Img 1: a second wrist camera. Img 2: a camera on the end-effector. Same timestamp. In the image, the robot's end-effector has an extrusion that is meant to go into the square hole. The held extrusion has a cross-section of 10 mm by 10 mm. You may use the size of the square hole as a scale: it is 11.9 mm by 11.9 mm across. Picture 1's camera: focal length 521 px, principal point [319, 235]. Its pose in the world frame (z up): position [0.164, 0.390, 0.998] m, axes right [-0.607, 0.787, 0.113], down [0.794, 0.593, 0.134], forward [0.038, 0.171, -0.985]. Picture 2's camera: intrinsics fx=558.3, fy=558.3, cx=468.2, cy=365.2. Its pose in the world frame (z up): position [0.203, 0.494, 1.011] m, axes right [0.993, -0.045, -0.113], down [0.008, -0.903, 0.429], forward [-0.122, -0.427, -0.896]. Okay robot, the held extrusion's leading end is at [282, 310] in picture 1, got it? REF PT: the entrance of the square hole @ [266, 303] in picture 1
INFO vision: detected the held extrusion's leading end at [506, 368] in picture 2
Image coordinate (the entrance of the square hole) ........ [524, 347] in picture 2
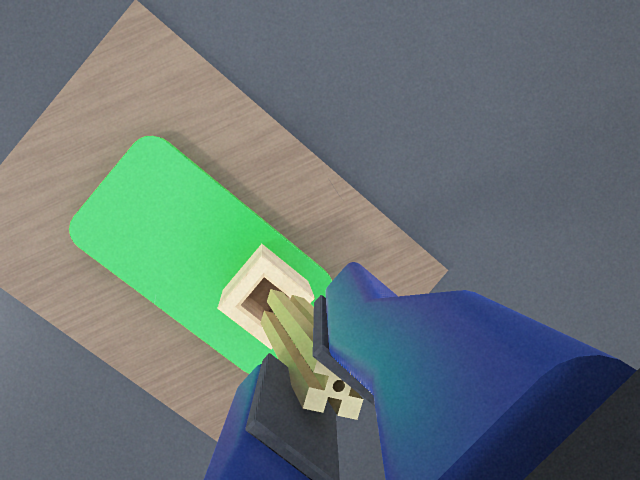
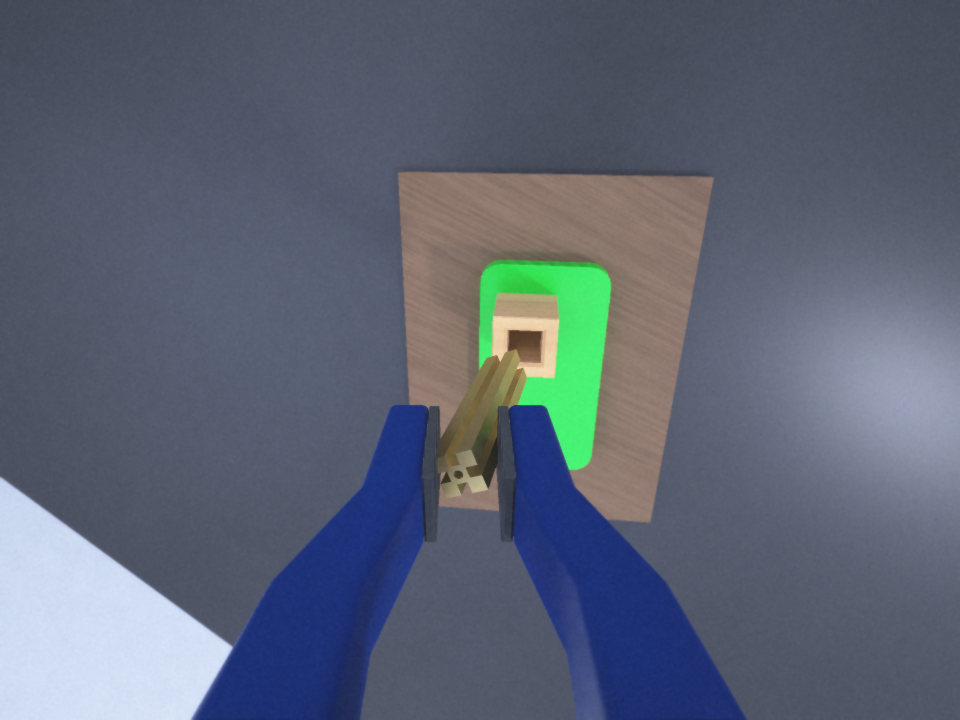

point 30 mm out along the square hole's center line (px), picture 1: [268, 333]
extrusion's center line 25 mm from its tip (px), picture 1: [299, 333]
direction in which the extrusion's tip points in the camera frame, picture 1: [-0.23, -0.07, 0.97]
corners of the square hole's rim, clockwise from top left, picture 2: [507, 330], [542, 332], [540, 364], [506, 362]
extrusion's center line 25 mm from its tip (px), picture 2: [490, 403]
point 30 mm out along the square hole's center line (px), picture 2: [521, 389]
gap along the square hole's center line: 19.1 mm
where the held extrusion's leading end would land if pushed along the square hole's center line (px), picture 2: [509, 343]
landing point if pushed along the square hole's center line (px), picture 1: [279, 293]

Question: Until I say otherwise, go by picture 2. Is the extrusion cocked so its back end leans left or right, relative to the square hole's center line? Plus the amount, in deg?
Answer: 7.1° left

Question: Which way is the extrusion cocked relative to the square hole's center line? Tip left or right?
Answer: right

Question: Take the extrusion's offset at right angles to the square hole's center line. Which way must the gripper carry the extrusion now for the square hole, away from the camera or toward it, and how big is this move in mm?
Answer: Away from the camera, 1.1 mm.

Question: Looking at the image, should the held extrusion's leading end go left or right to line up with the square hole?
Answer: right

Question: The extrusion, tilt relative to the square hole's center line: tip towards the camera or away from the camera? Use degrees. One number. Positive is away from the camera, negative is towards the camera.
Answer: 2.7

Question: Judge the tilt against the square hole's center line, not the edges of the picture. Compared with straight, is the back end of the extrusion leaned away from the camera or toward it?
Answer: Toward the camera

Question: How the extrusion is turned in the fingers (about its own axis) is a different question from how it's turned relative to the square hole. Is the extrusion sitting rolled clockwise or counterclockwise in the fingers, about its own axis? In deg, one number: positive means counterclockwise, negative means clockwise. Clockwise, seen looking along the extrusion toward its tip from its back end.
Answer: 22.0

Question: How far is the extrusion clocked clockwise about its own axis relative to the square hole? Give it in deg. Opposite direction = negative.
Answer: -22.7

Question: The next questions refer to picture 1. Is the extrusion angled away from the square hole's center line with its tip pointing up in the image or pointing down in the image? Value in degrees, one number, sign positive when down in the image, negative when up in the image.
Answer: 3.4

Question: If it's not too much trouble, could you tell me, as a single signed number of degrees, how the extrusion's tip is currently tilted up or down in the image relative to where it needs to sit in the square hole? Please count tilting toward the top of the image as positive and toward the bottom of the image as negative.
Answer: -3.4°
